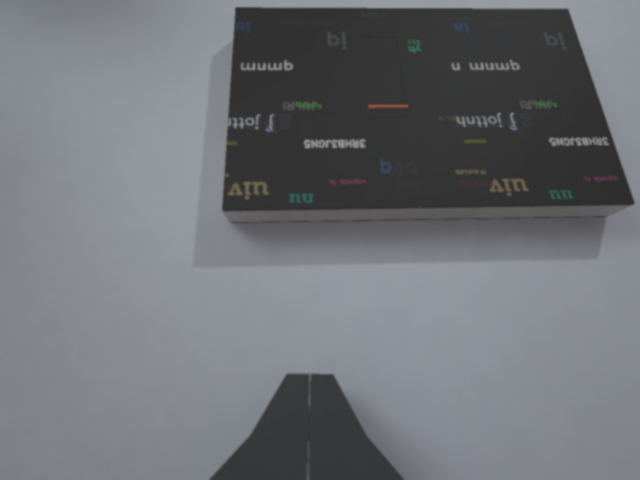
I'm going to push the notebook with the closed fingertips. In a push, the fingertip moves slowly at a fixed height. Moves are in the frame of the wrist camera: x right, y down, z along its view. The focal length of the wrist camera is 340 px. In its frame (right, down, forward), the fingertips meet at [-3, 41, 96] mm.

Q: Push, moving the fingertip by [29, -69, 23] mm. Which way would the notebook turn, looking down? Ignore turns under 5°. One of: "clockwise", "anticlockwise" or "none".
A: none

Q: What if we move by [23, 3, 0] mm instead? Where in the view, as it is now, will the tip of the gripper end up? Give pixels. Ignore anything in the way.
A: [391, 396]
